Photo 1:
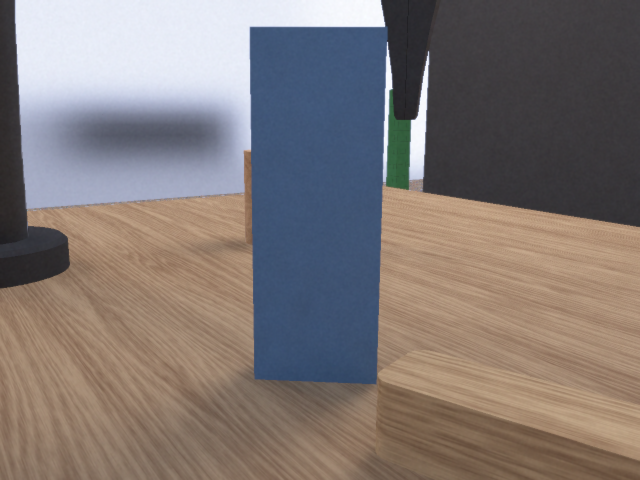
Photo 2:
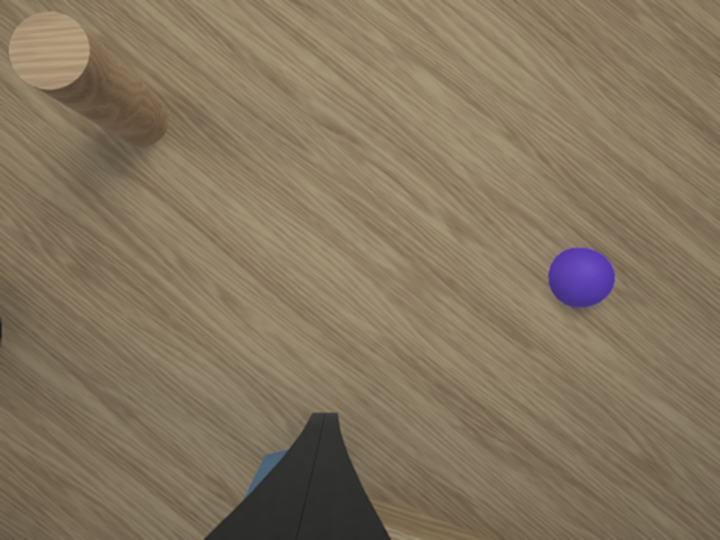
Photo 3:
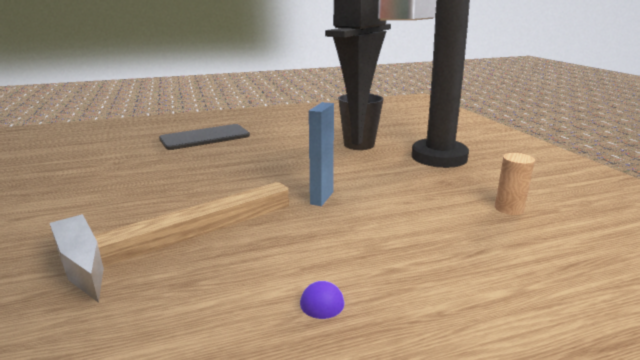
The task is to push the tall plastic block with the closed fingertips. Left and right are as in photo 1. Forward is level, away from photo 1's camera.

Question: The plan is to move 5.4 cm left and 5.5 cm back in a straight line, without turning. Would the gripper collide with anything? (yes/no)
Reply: yes
